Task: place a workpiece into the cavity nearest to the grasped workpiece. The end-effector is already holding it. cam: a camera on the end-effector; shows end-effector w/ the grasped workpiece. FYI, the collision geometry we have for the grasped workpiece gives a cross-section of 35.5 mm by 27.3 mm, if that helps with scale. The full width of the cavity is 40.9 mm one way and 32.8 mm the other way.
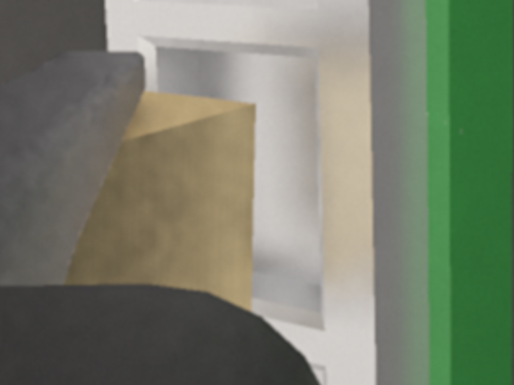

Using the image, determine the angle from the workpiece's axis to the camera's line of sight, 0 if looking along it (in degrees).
35.0
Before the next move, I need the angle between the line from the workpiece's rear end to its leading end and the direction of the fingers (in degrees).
29.1
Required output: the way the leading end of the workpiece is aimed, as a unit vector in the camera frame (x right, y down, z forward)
[0.43, -0.14, 0.89]
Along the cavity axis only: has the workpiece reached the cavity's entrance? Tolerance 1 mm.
no
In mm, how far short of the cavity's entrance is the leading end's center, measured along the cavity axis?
10.9 mm
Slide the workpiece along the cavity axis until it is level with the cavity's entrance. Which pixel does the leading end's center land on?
(221, 191)
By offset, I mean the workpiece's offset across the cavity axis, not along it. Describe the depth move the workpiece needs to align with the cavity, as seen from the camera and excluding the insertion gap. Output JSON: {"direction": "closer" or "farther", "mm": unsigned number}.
{"direction": "closer", "mm": 2.3}
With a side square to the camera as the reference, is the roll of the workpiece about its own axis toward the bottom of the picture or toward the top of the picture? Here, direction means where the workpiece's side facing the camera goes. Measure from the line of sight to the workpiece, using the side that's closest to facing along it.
down
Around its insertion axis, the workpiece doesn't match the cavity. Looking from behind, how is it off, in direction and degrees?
Clockwise by 2.4°
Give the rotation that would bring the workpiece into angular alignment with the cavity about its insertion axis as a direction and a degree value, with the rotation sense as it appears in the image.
anticlockwise 2.4 deg
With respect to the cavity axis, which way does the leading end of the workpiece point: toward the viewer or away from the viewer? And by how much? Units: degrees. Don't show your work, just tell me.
9.5 degrees away
